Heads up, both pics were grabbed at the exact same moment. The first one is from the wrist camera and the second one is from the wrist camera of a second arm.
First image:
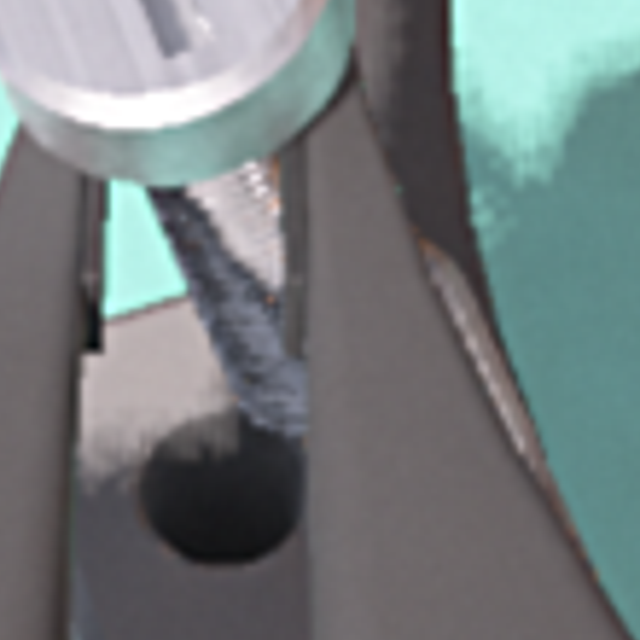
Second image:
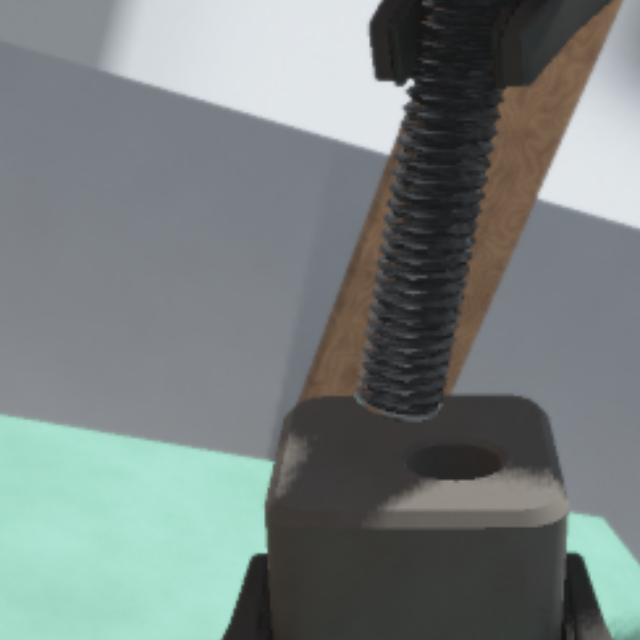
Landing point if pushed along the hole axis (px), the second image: (398, 469)
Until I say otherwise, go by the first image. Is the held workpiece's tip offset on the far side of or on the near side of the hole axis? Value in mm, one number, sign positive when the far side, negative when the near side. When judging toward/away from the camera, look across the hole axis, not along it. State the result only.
5
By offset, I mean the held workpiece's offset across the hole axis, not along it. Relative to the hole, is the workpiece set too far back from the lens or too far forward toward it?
Too far back from the lens, 5 mm.
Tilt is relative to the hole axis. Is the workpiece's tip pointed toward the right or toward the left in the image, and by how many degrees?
Toward the right, 10°
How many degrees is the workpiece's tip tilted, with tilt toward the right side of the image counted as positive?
10°
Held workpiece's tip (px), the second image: (397, 403)
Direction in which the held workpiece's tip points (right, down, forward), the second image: [-0.15, 0.85, 0.51]
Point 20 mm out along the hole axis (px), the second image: (456, 290)
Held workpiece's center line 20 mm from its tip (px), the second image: (430, 229)
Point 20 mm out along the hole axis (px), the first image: (226, 361)
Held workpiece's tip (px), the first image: (302, 367)
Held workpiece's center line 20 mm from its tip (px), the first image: (254, 238)
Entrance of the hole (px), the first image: (222, 485)
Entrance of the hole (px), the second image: (454, 457)
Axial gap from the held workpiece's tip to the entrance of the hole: 8 mm
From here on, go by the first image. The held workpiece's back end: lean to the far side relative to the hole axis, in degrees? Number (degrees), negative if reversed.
-2
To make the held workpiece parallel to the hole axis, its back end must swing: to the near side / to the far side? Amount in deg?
2° to the far side
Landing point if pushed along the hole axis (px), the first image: (298, 416)
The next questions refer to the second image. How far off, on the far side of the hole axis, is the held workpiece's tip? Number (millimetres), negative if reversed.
-3
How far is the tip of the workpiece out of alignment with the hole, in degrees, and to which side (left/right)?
10 degrees, left
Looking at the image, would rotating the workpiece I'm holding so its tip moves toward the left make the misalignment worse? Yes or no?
Yes
